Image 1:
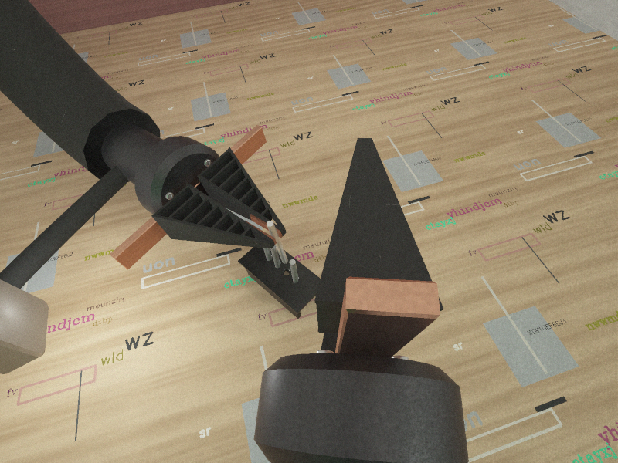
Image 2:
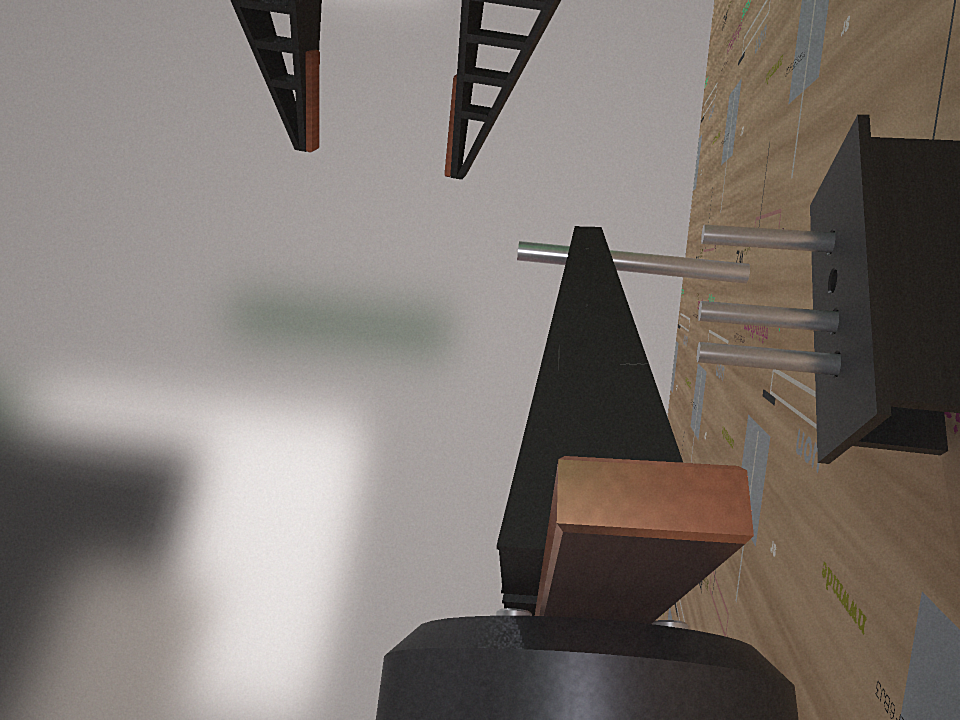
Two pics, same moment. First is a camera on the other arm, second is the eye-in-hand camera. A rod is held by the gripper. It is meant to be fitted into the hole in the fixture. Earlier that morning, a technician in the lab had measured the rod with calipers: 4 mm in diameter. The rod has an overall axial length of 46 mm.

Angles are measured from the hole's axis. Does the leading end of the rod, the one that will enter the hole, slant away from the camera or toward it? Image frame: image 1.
away

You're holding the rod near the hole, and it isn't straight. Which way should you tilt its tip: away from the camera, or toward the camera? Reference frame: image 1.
toward

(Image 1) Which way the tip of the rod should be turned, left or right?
It should be turned to the left.

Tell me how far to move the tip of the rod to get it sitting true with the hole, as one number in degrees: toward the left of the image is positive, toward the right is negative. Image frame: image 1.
5°

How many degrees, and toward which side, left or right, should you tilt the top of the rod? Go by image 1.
5 degrees, right
